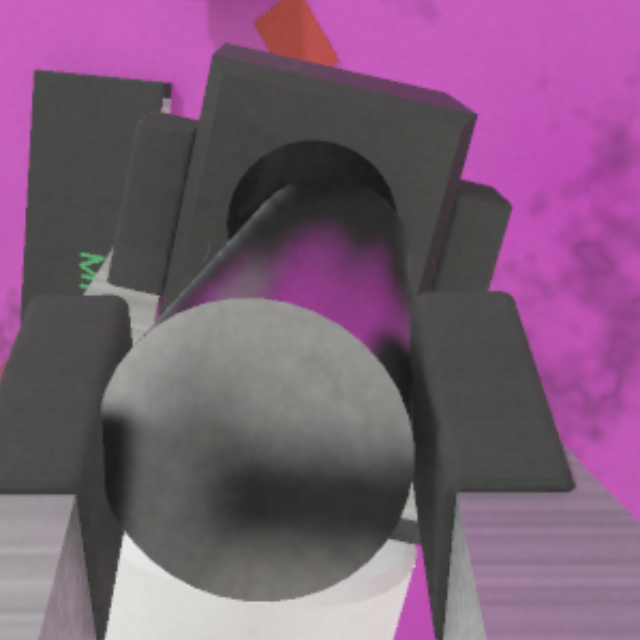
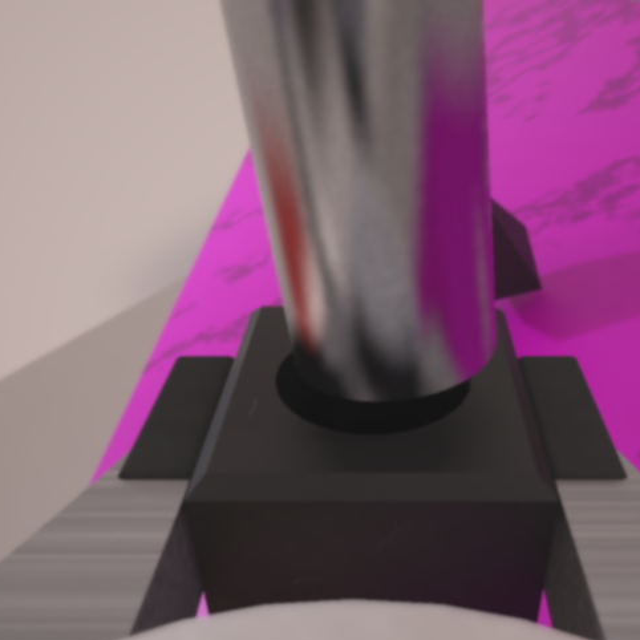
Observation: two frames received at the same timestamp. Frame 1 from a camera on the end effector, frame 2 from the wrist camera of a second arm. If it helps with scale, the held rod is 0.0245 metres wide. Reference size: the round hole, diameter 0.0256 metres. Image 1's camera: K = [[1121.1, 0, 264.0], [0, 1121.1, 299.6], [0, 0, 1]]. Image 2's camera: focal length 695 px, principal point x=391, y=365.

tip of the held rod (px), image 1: x=326, y=260
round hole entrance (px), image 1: x=312, y=225
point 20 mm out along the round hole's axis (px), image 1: x=314, y=256
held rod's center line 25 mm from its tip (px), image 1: x=312, y=297
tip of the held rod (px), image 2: x=394, y=344
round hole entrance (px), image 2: x=373, y=374
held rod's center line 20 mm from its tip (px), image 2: x=374, y=183
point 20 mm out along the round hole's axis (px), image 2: x=371, y=229
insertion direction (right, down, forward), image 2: [0.00, 0.84, 0.54]
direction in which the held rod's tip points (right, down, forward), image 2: [0.11, 0.85, 0.51]
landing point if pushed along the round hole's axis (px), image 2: x=394, y=388
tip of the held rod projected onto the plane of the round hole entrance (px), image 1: x=325, y=250
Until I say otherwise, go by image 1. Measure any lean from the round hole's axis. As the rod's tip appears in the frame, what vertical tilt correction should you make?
Tip tilted up
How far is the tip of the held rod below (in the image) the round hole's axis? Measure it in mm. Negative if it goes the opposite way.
4
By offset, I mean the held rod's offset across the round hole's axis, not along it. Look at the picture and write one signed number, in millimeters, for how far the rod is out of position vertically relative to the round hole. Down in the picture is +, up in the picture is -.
+4 mm
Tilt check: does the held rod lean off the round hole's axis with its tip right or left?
right
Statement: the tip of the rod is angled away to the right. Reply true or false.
true
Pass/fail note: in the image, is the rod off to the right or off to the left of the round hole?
Off to the right
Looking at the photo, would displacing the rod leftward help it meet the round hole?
Yes
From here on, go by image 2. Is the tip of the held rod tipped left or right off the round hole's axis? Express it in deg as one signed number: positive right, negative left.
6
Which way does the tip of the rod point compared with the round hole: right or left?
Right
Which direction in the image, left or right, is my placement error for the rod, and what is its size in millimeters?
Right, 3 mm
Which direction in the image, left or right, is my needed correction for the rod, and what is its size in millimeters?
Left, 3 mm
